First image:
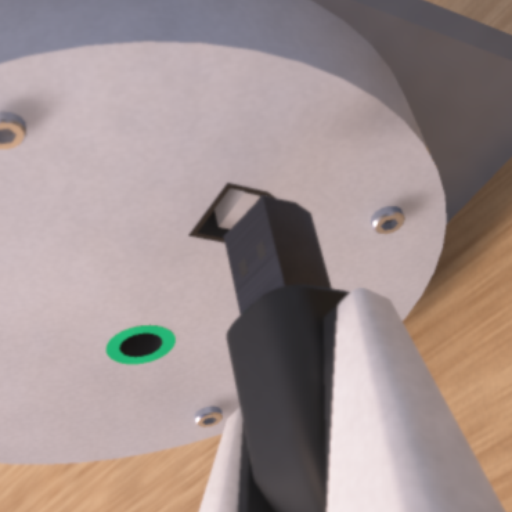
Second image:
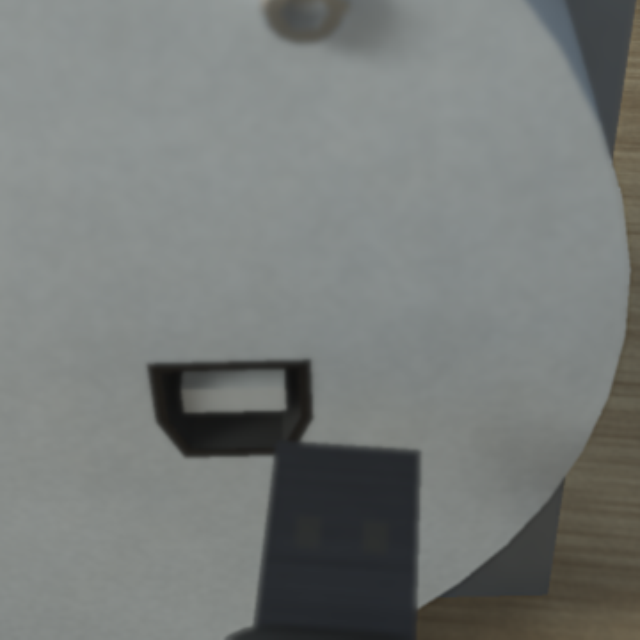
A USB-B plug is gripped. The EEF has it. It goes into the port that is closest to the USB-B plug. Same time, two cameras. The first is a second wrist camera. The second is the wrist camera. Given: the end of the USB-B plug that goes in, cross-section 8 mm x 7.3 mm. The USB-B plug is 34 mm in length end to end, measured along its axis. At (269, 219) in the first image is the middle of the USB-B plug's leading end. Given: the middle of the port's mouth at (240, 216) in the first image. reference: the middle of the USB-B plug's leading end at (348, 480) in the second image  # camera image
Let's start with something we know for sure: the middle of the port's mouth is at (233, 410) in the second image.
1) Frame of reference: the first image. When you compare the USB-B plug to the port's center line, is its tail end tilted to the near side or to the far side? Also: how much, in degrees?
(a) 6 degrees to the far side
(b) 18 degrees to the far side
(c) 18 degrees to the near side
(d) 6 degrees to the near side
a
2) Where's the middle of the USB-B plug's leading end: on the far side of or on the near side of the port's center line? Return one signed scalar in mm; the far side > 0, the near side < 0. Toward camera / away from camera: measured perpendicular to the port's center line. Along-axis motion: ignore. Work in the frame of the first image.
-6
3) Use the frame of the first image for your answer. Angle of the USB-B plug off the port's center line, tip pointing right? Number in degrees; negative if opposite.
+2
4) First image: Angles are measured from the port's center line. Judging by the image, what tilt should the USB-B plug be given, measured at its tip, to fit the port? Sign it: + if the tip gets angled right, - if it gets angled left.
-2°
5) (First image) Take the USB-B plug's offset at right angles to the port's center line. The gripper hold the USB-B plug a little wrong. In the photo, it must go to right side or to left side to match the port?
Left side
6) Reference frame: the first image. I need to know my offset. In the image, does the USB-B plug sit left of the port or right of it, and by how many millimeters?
Right of it, 3 mm
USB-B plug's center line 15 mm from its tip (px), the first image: (299, 341)
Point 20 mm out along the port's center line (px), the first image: (277, 359)
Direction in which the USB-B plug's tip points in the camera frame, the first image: [-0.22, -0.80, 0.56]
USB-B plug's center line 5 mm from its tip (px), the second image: (342, 559)
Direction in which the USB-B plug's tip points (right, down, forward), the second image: [0.09, -0.66, 0.75]
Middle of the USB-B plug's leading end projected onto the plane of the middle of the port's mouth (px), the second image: (344, 389)
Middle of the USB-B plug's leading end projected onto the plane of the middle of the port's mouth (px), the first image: (257, 176)
